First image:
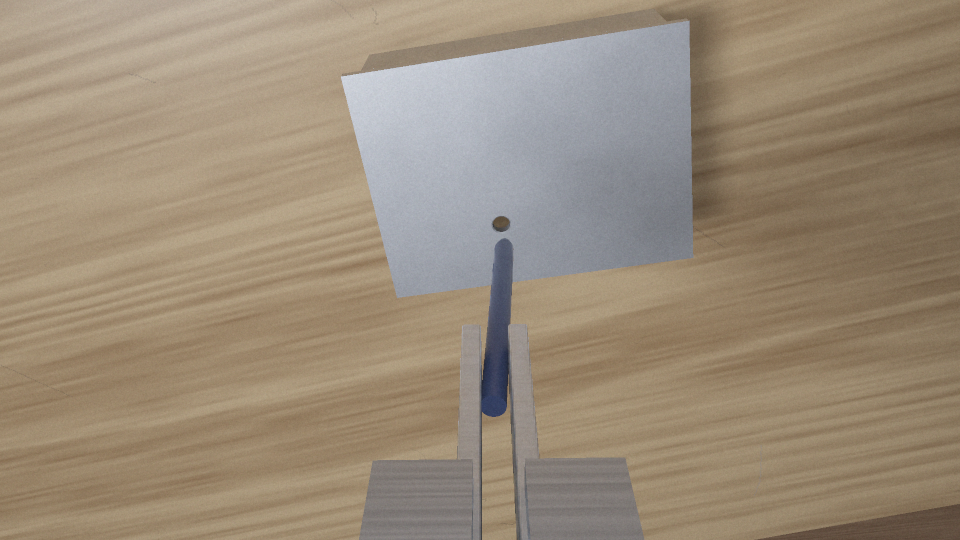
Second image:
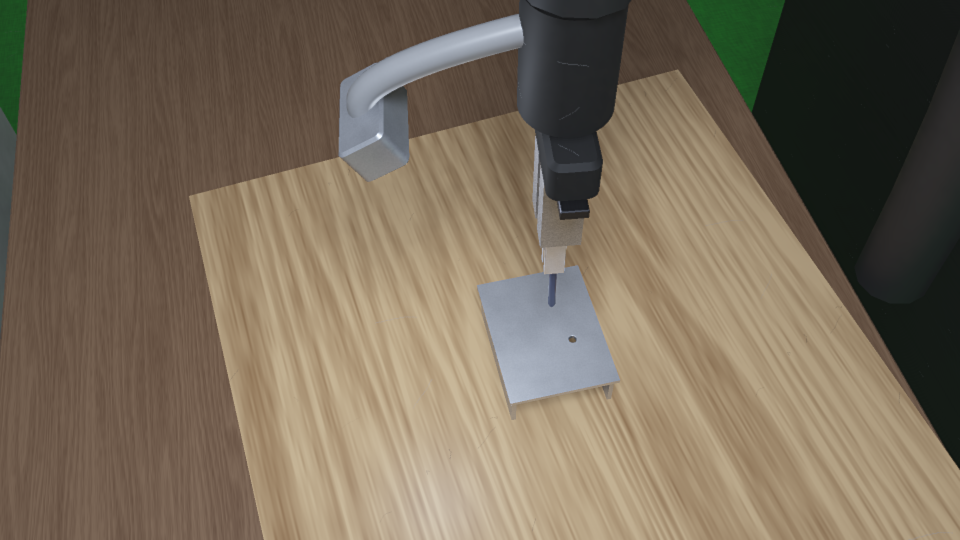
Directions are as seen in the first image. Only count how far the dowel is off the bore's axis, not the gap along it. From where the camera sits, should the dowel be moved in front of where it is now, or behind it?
behind
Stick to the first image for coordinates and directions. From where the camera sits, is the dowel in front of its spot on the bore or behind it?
in front
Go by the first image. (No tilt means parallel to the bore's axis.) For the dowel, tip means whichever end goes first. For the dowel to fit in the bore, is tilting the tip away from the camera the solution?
No
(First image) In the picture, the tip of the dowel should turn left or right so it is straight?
left
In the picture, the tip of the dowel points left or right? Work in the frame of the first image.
right
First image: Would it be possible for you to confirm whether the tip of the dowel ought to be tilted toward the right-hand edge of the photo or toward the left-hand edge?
It ought to be tilted toward the left-hand edge.
